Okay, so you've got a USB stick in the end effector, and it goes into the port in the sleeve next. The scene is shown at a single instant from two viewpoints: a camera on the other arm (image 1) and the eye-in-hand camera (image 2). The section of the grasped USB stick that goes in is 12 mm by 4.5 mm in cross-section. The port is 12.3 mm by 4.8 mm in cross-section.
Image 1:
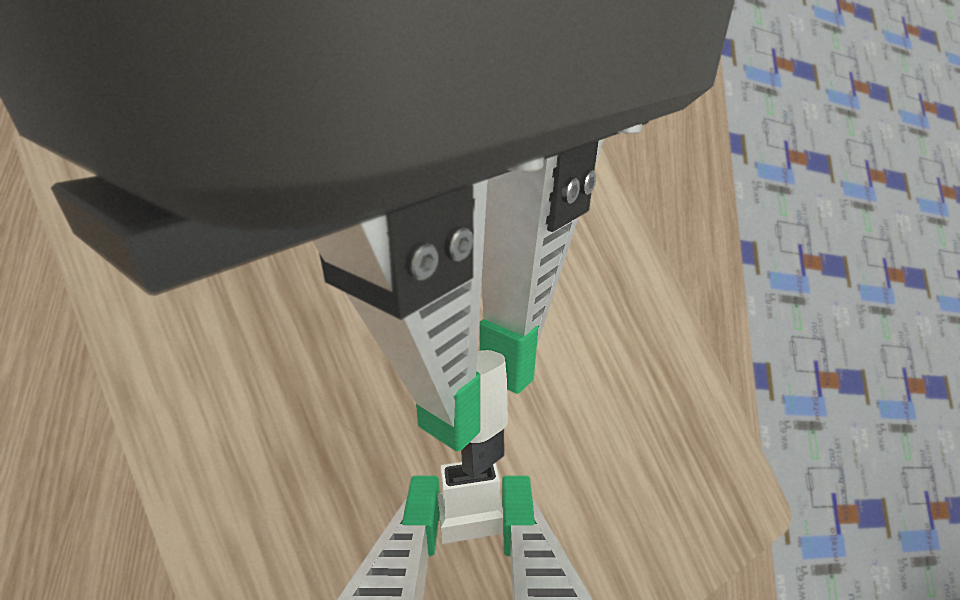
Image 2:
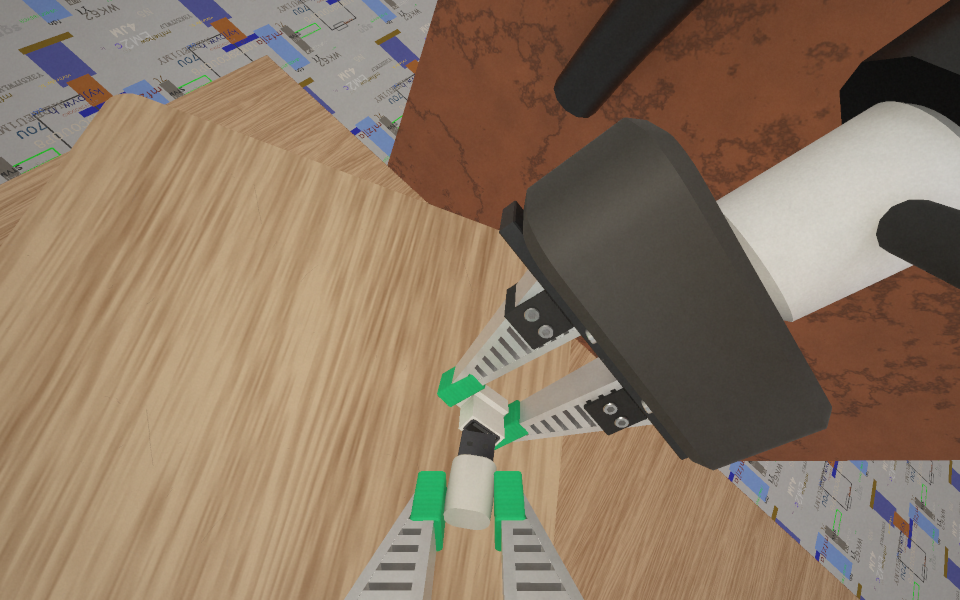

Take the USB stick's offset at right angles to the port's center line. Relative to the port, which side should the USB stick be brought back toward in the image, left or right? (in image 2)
Right
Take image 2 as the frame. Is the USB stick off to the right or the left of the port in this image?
The left
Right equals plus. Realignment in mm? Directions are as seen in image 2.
1.1 mm
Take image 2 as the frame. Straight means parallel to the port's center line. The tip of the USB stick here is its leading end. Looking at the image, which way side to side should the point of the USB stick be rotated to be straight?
Left
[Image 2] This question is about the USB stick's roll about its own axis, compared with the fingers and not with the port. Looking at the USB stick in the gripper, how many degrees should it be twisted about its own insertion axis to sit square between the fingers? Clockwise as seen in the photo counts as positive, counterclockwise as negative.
-7.1°
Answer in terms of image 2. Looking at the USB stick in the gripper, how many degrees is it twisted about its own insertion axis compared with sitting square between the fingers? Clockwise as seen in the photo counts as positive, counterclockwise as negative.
7.1°
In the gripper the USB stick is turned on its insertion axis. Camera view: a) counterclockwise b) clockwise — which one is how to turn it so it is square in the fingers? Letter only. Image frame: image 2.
a
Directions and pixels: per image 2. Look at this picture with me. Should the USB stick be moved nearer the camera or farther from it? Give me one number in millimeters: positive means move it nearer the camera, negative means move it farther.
-4.2 mm
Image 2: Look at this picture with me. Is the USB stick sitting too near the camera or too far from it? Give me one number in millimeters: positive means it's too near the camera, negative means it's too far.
+4.2 mm
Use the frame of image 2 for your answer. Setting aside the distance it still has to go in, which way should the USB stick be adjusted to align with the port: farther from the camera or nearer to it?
Farther
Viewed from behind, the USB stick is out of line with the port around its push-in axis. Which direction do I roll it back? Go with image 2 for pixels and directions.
Clockwise
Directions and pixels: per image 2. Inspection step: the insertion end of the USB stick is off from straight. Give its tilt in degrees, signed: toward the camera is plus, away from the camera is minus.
8.3°
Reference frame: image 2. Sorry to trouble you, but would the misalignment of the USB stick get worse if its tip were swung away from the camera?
No
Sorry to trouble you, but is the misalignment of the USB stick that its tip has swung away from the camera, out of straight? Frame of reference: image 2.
No
